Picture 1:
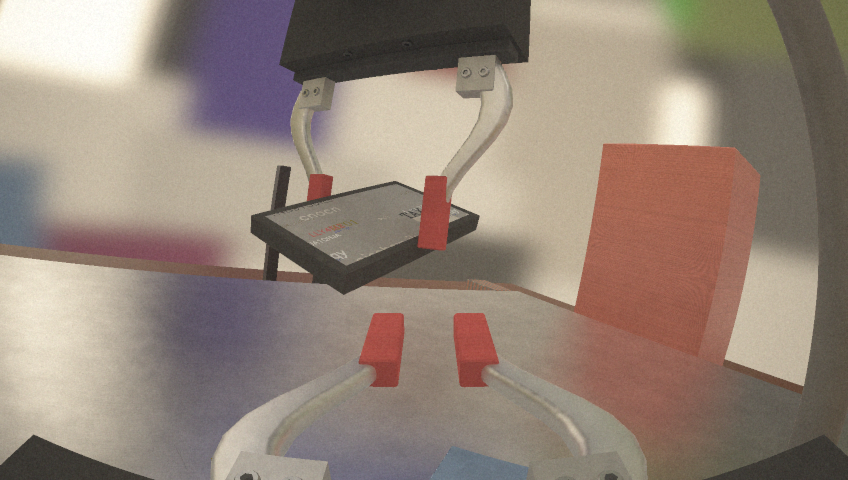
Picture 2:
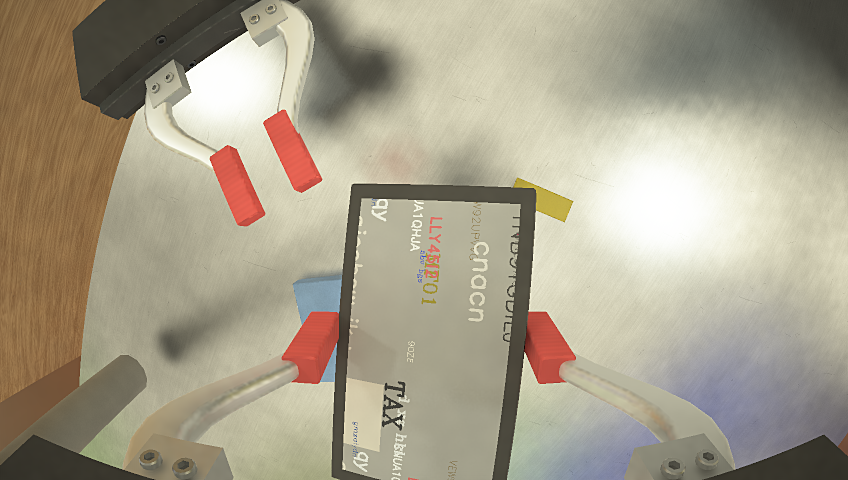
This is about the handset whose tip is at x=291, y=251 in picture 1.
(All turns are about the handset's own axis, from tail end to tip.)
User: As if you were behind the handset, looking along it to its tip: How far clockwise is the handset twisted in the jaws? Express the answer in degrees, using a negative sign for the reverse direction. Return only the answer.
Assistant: -16.1

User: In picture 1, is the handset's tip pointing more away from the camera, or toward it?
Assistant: toward

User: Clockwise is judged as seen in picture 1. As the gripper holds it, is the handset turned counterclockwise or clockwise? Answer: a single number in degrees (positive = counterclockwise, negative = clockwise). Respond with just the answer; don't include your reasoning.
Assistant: -16.1
